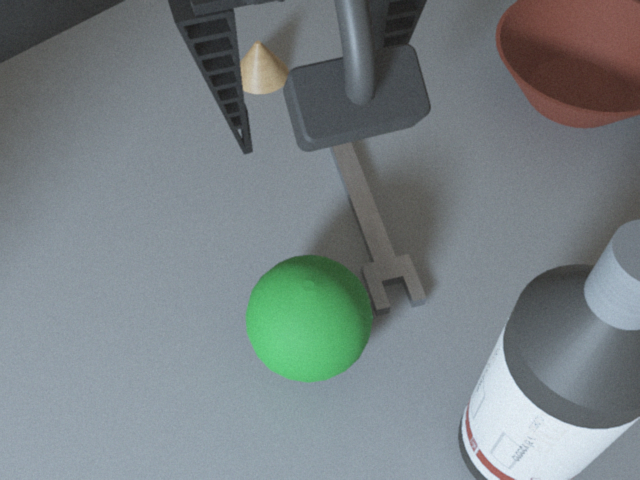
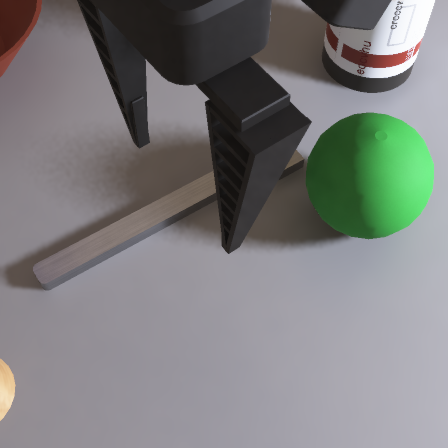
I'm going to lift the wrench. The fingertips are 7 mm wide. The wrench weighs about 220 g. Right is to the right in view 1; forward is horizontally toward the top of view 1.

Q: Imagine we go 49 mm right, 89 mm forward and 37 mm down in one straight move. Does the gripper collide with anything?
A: No.
